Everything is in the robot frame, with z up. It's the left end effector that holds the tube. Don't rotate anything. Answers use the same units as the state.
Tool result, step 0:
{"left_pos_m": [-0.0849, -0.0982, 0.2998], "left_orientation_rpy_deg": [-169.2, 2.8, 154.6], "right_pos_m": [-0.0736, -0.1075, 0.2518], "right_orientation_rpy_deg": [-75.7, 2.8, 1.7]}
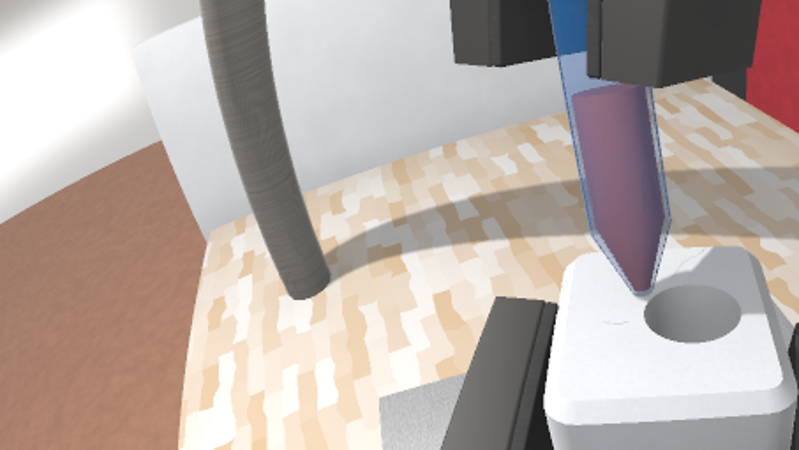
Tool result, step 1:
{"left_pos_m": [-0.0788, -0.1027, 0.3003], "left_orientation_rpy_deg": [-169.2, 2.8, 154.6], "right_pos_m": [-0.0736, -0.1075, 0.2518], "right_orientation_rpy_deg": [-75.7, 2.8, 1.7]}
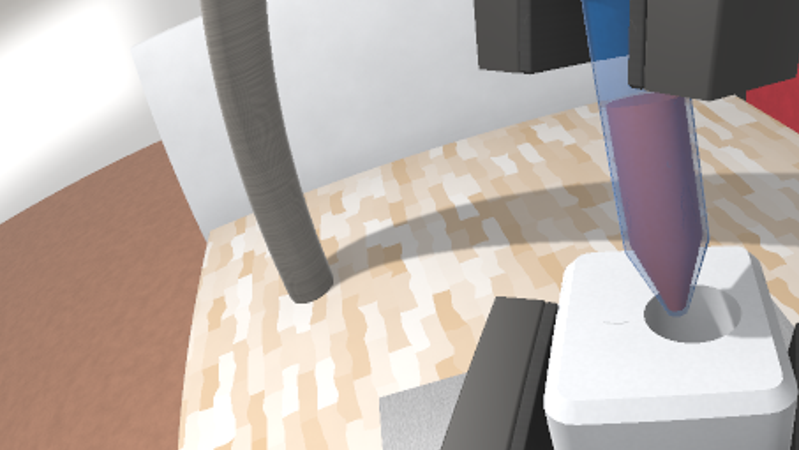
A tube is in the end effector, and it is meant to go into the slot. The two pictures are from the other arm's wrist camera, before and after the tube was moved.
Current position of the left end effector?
[-0.0788, -0.1027, 0.3003]
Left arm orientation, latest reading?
[-169.2, 2.8, 154.6]
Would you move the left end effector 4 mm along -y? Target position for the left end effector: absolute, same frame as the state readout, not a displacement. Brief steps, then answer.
Now at [-0.0788, -0.1027, 0.3003]
Move by [0.0000, -0.0040, 0.0000]
x: -0.0788 + 0.0000 = -0.0788
y: -0.1027 - 0.0040 = -0.1067
z: 0.3003 + 0.0000 = 0.3003
Final answer: [-0.0788, -0.1067, 0.3003]
